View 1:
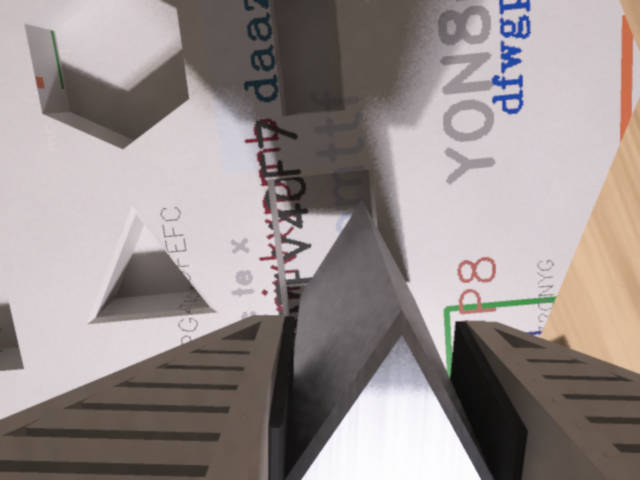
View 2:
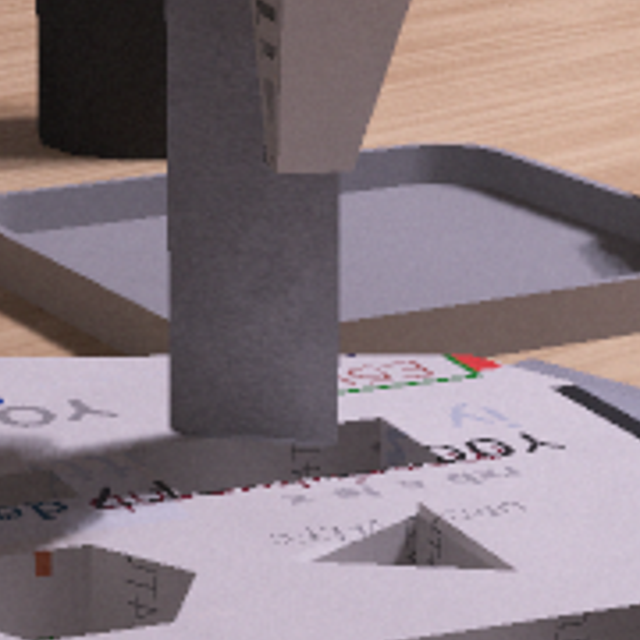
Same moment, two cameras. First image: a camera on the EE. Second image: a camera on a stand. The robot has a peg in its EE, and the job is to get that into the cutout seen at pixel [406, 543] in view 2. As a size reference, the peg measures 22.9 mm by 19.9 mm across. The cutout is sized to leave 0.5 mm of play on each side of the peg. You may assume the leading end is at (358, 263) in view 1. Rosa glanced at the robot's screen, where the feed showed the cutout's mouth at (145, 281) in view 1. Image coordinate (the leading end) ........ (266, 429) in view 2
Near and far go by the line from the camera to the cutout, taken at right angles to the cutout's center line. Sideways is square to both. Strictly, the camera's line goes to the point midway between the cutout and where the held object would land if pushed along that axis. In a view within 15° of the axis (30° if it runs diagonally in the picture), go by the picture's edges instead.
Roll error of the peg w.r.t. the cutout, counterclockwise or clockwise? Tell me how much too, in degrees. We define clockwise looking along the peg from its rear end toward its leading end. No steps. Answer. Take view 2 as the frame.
clockwise, 7°
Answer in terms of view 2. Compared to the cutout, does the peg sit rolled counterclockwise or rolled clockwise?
clockwise
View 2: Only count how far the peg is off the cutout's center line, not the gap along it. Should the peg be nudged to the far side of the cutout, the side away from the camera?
No
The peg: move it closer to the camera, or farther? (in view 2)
Closer
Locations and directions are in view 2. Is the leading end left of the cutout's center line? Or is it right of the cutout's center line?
left
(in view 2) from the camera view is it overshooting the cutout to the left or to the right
to the left
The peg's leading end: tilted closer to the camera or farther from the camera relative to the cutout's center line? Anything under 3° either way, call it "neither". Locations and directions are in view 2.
neither
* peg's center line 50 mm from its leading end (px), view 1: (381, 374)
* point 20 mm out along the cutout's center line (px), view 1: (112, 316)
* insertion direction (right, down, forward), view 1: [0.01, -0.23, 0.97]
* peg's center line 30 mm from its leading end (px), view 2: (265, 211)
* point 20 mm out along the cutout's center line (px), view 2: (407, 385)
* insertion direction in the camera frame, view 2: [0.00, 0.98, 0.20]
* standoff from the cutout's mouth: 1.8 mm
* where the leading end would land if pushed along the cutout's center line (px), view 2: (266, 442)
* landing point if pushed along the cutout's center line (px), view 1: (358, 261)
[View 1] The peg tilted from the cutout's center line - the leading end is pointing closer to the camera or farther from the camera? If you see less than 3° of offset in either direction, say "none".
none
